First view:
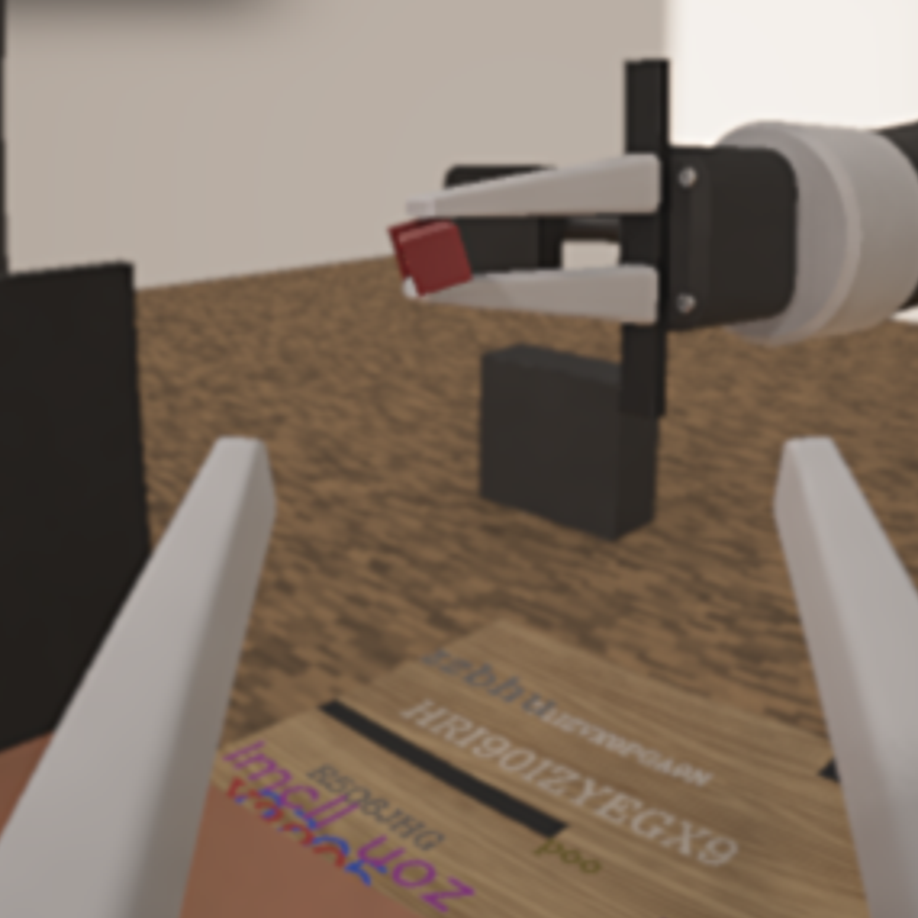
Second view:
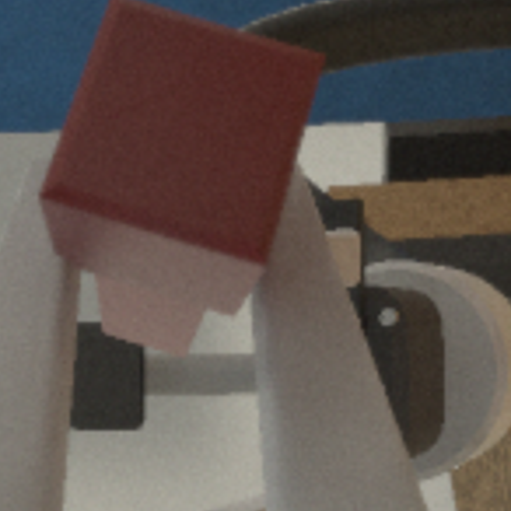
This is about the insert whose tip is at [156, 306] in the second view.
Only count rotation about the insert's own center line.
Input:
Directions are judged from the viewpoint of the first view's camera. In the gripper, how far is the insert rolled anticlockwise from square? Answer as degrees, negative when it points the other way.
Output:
17

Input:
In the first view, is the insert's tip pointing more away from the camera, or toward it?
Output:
toward

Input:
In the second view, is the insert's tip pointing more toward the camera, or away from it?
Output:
away

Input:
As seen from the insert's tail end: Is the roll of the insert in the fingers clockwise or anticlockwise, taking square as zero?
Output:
clockwise

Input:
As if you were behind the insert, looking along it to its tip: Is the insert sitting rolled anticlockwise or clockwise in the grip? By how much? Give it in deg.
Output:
clockwise, 17°
